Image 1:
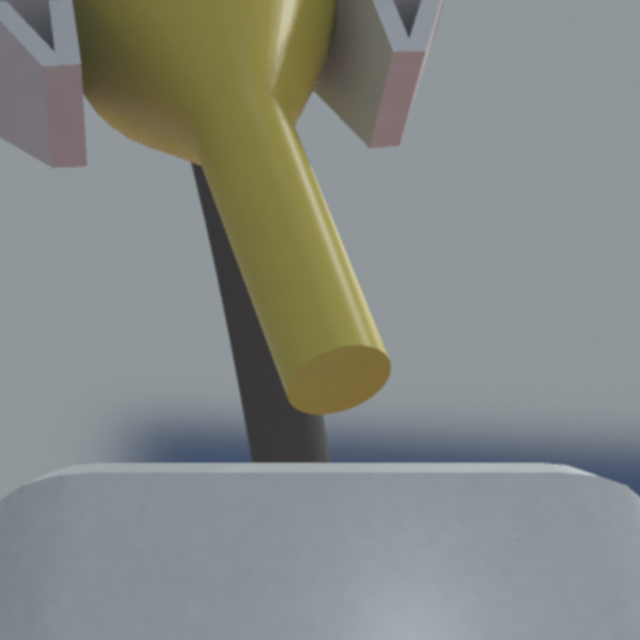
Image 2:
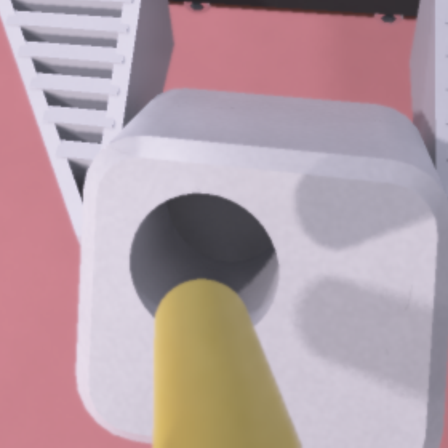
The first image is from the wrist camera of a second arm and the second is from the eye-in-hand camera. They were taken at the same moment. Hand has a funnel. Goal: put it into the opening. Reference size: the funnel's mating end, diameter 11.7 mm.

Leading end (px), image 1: (339, 381)
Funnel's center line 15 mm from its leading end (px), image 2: (216, 402)
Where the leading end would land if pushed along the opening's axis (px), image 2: (220, 267)
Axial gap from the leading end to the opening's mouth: 0.016 m
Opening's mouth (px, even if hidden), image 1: (388, 555)

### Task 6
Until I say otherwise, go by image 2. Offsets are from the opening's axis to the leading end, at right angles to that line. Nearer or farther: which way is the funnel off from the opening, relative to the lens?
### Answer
Nearer
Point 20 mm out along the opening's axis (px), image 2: (175, 342)
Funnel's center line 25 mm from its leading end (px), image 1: (269, 201)
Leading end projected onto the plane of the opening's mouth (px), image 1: (361, 554)
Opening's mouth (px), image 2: (202, 267)

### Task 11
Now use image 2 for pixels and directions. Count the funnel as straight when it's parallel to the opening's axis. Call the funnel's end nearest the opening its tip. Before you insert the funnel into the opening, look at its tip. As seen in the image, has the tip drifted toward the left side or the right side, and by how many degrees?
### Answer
The left side, 11 degrees

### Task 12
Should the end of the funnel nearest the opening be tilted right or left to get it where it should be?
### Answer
right

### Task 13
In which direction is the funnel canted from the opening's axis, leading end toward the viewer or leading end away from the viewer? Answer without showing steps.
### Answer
Away

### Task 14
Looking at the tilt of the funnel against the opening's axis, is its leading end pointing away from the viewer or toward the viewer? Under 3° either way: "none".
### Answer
Away
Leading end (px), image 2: (202, 327)

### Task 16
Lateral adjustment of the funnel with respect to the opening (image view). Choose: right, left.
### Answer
Left

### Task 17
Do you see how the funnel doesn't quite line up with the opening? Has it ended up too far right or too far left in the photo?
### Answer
It's ended up too far right.
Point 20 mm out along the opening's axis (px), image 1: (357, 351)
